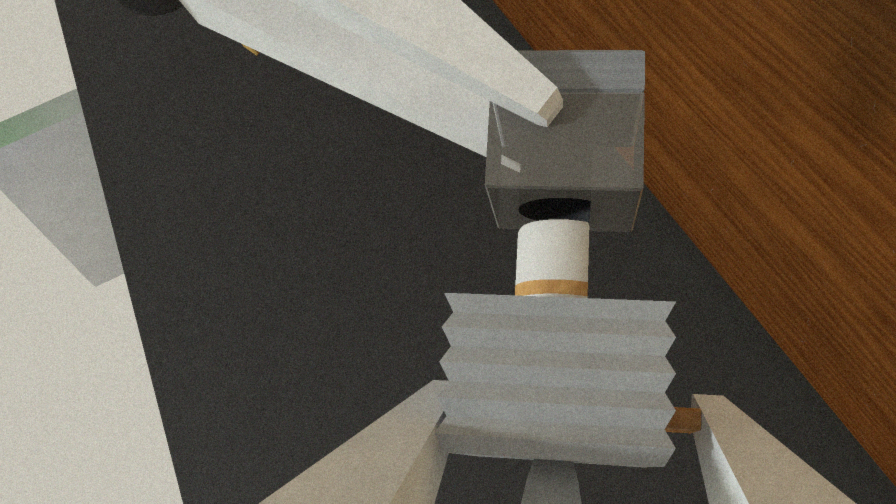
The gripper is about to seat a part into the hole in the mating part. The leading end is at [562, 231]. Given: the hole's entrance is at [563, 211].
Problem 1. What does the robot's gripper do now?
It's lined up and straight, so slide it straight in.
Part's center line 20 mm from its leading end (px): [559, 341]
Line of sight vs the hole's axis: 73°
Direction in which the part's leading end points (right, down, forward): [0.07, -0.97, 0.24]
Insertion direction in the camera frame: [0.07, -0.97, 0.24]
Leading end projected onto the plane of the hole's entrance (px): [563, 211]
